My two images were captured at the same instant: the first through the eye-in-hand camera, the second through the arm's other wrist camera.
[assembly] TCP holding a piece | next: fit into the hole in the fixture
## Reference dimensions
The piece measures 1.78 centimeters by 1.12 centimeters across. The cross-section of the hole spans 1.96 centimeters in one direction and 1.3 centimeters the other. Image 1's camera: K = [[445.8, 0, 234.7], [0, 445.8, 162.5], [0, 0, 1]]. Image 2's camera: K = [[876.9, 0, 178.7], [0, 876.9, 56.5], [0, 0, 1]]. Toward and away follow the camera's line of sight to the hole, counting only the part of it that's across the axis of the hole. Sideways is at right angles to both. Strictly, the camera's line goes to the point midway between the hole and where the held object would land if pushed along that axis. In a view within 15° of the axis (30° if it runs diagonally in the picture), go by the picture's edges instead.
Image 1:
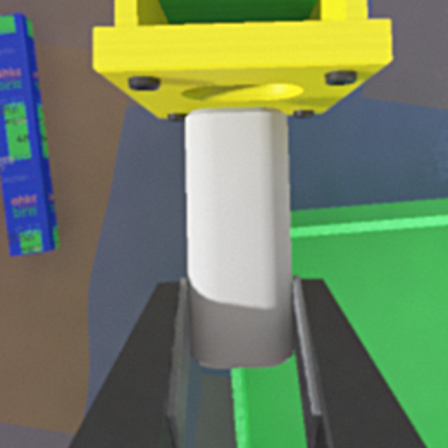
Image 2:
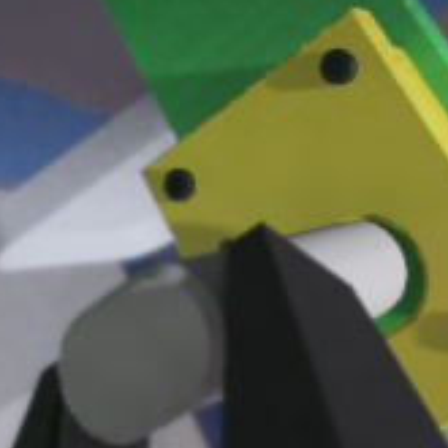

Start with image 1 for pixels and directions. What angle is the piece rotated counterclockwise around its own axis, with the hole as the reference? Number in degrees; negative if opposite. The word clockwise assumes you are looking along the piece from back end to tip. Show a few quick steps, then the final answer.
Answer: Across its tip, its midline runs from (192, 113) to (280, 110)
Matched to the hole, that would run from (192, 113) to (280, 110)
So it's rolled about 0°
=> 0

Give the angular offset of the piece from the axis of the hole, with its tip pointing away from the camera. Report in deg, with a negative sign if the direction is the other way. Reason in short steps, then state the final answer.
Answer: Tip at (236, 112)
30 mm back along its center line: (240, 284)
If it were straight, that would be at (241, 283)
The difference has a component of 0.5 px towards the camera
At about 1.38 px/mm, that's 0.5 / 1.38 = 0.4 mm
Its back end leans asin(0.4 / 30) = 1° that way, so its tip points away from the camera
=> 1
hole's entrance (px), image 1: (241, 93)
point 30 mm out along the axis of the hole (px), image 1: (246, 266)
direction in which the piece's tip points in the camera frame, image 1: [-0.02, -1.00, 0.04]
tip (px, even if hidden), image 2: (340, 280)
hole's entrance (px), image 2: (348, 288)
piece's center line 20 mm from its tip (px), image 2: (262, 309)
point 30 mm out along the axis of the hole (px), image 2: (222, 333)
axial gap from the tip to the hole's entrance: 3.1 mm
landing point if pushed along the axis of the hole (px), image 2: (350, 277)
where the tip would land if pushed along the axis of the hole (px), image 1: (235, 94)

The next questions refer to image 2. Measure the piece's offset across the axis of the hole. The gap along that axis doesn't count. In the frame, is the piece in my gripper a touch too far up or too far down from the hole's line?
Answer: up

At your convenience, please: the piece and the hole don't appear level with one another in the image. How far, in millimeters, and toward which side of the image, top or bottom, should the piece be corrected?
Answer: Toward the bottom, 1.1 mm
